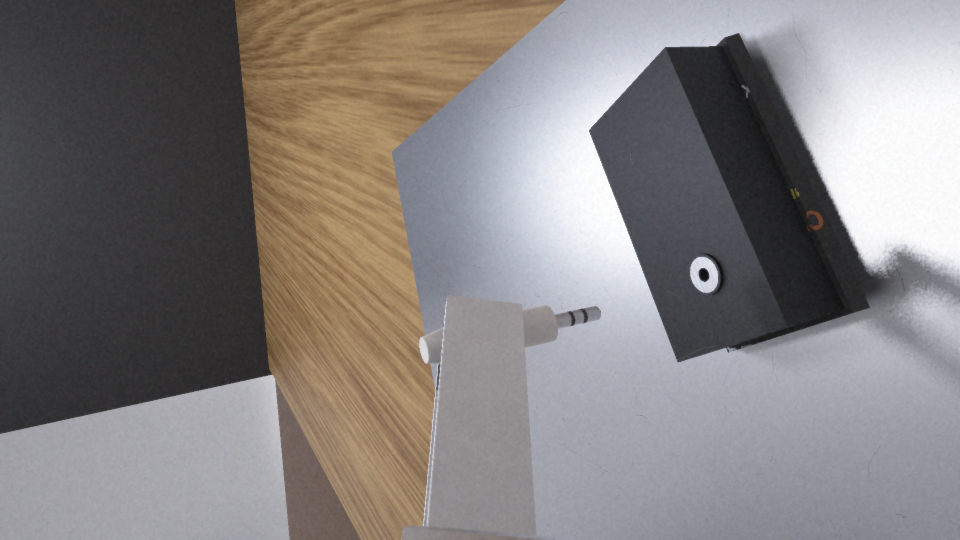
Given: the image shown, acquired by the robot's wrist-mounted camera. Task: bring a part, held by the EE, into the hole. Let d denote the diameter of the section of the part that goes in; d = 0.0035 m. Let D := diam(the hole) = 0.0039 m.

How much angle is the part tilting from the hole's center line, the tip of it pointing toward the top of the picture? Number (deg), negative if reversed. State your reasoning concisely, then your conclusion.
Tip at [598, 312]
30 mm back along its center line: [486, 336]
If it were straight, that would be at [488, 339]
The difference has a component of 2.9 px toward the top of the picture
At about 4.53 px/mm, that's 2.9 / 4.53 = 0.6 mm
Its rear end leans asin(0.6 / 30) = 1° that way, so its tip points toward the bottom of the picture
=> -1
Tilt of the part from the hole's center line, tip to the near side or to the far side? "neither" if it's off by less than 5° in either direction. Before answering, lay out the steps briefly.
If it were straight, the part would be seen about 55° from end-on
It's seen about 57° from end-on
Its rear end leans 57 - 55 = 2° to the far side, so its tip points to the near side
=> neither
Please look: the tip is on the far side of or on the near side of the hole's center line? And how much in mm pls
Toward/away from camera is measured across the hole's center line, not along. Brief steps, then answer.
Tip at [598, 312], hole at [703, 274]
Gap along the axis ≈ 37.1 mm
Pushed straight in, it lands at [710, 285]
Its miss has a component of 3.5 px to the near side
Scale that way ≈ 2.76 px/mm
Offset = 3.5 / 2.76 = 1.3 mm
=> 1.3 mm to the near side
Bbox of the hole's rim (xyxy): [698, 267, 709, 281]
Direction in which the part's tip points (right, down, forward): [0.91, -0.15, 0.39]
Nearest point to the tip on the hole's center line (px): [592, 300]
